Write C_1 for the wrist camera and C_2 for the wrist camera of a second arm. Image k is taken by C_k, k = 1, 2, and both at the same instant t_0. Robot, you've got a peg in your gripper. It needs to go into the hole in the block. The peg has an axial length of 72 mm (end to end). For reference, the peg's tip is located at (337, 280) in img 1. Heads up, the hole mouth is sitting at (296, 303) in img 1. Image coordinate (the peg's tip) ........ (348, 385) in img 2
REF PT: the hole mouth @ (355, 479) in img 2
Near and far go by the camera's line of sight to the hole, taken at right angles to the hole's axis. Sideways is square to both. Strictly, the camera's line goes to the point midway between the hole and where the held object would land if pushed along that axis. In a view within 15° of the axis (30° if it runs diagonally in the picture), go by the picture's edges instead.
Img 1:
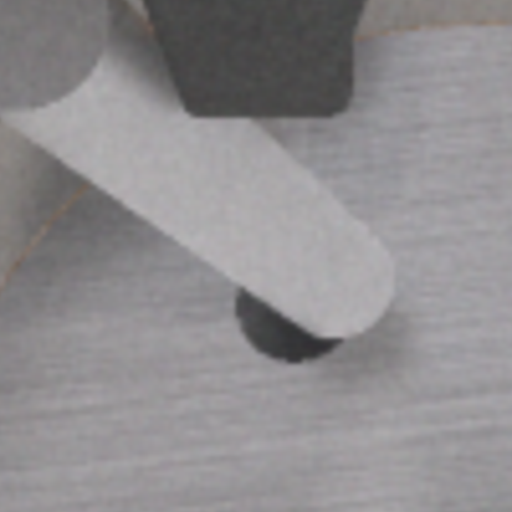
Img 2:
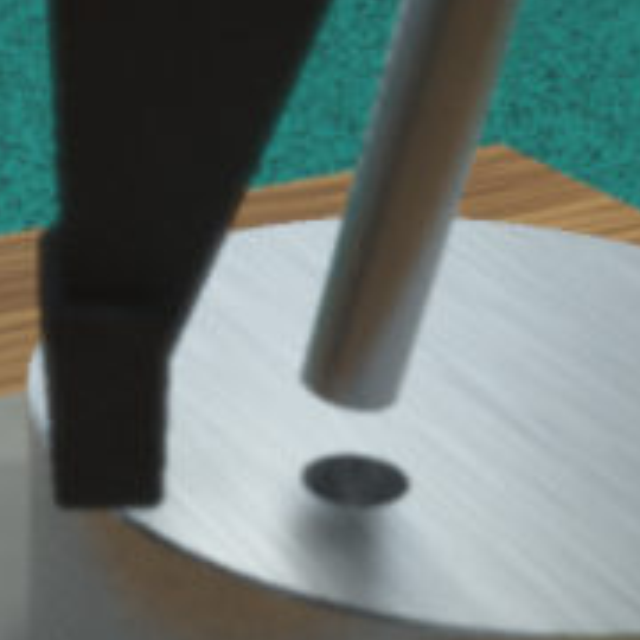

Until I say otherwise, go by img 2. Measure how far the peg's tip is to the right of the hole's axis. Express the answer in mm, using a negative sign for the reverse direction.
-1.4

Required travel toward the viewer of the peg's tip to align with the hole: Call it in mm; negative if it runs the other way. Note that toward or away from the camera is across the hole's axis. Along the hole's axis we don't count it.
+3.7

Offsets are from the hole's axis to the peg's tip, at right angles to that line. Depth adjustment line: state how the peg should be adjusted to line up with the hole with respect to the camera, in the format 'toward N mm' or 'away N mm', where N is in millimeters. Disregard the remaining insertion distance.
toward 3.7 mm

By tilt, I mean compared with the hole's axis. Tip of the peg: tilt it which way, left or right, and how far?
9° to the right

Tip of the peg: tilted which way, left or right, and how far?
9° to the left
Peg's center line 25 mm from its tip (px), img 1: (255, 214)
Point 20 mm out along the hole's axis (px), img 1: (258, 218)
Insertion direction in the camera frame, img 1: [0.01, 0.32, 0.95]
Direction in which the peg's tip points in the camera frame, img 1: [0.10, 0.18, 0.98]
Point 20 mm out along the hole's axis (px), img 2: (379, 261)
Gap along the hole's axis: 7.0 mm
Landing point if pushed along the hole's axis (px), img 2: (341, 457)
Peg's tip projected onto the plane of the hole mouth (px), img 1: (348, 308)

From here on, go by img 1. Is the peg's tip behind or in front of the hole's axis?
In front

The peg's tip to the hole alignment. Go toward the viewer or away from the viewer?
Away
